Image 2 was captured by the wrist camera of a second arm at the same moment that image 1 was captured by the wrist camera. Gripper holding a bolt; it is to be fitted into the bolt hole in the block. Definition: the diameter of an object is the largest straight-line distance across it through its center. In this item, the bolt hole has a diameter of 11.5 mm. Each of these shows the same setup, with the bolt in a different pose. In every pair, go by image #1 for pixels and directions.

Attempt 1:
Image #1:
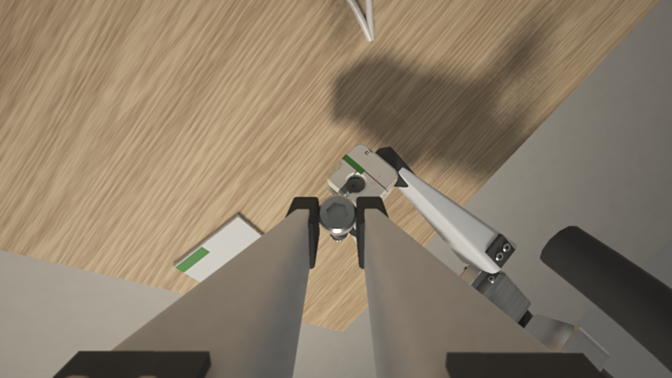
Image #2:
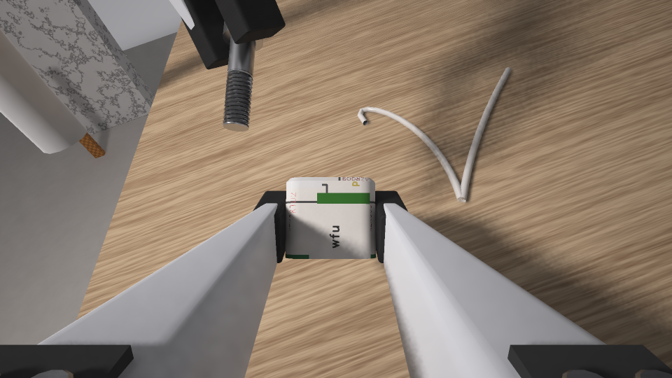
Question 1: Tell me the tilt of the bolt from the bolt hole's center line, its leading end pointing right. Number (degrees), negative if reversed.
0
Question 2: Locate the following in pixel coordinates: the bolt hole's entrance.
(356, 183)
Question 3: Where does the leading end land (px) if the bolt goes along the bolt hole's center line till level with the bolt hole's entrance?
(338, 236)
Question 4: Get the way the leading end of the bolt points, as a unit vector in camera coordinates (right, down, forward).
[0.02, 0.30, 0.95]

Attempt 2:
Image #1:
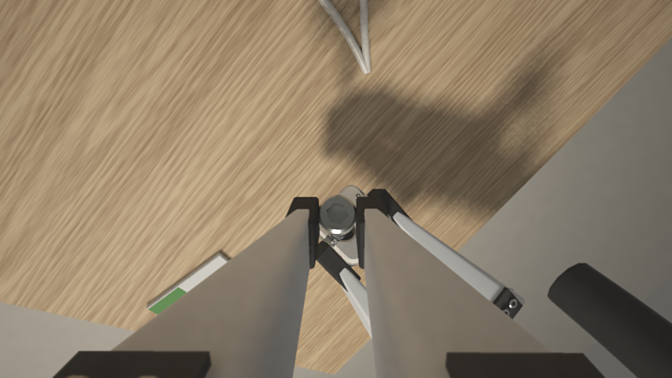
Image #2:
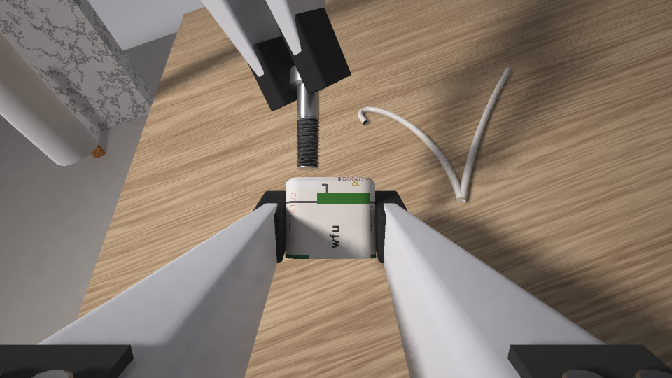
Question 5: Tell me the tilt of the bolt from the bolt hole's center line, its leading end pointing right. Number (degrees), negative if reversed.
-1
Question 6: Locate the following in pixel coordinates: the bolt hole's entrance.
(344, 229)
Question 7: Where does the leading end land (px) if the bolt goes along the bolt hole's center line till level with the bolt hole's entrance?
(337, 232)
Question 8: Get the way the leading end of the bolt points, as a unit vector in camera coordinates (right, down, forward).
[0.00, 0.28, 0.96]

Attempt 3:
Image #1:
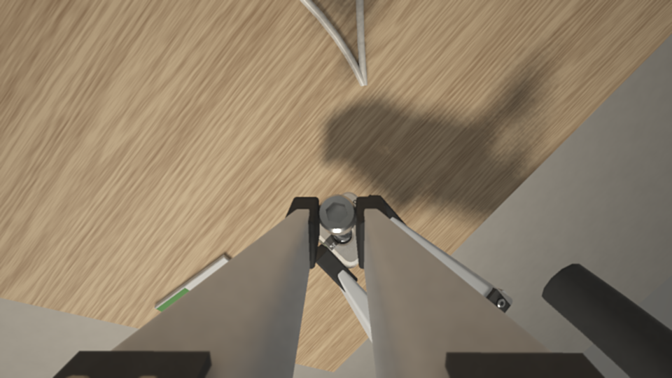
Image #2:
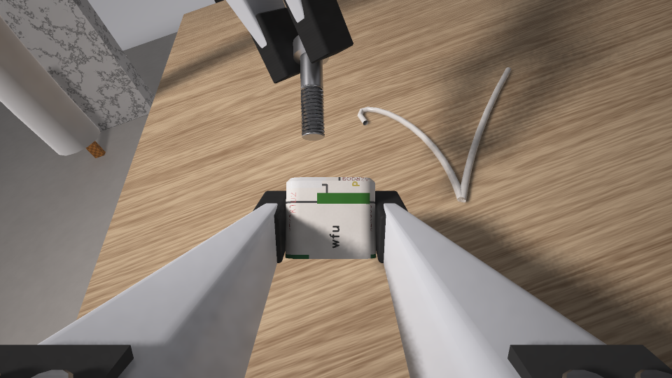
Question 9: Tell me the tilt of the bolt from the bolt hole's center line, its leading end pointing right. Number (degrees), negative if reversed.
3
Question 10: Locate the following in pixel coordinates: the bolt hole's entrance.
(342, 234)
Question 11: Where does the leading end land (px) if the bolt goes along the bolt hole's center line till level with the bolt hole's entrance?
(342, 237)
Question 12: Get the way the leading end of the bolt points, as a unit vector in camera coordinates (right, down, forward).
[0.07, 0.30, 0.95]

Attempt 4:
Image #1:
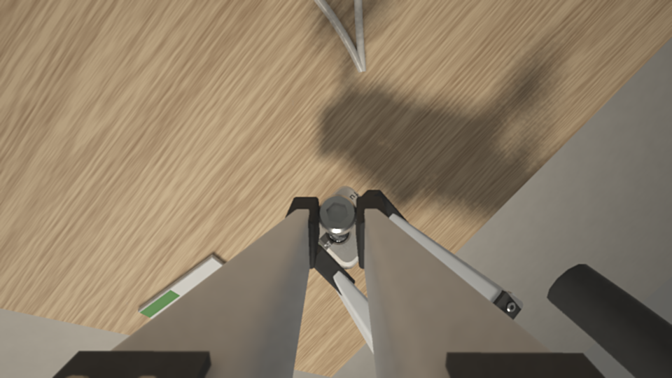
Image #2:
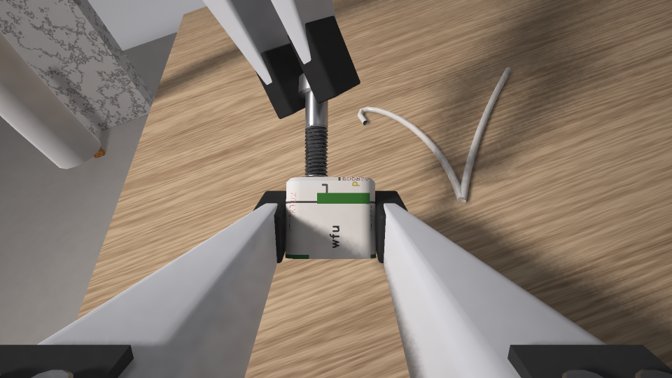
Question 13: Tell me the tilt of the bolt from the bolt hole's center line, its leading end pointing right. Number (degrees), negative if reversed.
0
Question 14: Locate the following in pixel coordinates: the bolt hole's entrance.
(338, 231)
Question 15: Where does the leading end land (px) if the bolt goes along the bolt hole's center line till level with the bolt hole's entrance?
(338, 232)
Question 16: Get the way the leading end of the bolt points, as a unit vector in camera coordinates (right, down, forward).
[0.02, 0.30, 0.95]
